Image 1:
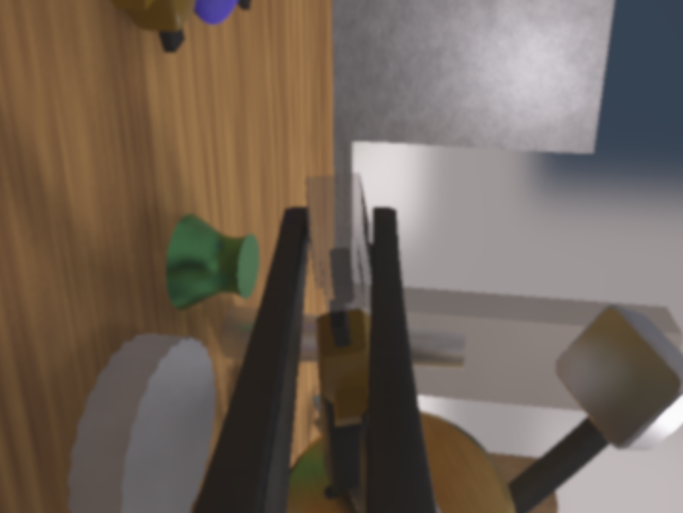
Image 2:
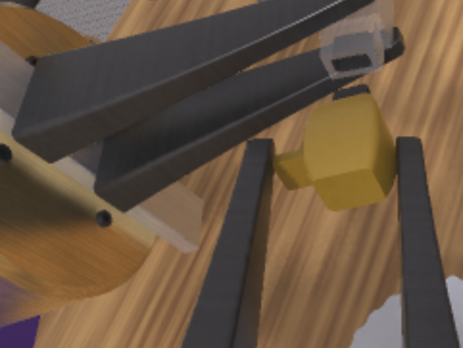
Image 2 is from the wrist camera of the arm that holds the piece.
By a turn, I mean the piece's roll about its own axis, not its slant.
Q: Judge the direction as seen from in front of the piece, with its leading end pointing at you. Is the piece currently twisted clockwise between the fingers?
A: Yes

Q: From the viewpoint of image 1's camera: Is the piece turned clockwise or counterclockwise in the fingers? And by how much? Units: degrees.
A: 17.7° clockwise

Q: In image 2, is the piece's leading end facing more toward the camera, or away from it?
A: Away
